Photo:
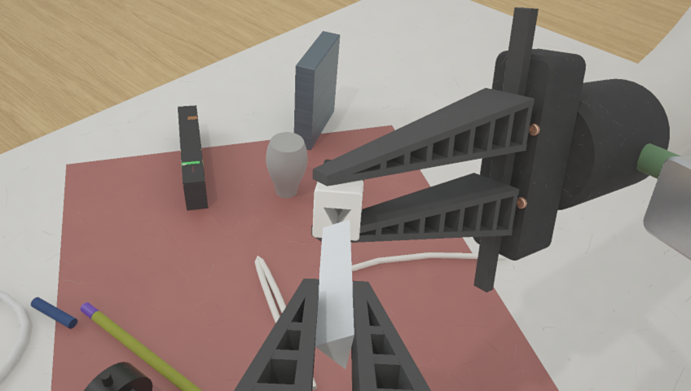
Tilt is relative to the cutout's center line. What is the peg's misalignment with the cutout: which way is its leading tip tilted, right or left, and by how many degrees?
Left, 4 degrees
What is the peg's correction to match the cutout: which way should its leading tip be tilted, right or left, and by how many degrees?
Right, 4 degrees
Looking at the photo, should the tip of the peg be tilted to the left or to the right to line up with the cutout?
To the right.
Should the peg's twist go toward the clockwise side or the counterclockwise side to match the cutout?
clockwise
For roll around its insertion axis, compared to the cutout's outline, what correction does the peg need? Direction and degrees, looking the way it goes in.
Clockwise 22°
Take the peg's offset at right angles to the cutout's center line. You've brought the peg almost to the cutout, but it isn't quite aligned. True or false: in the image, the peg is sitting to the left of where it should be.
False
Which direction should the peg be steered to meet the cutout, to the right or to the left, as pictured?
It should be steered to the left.
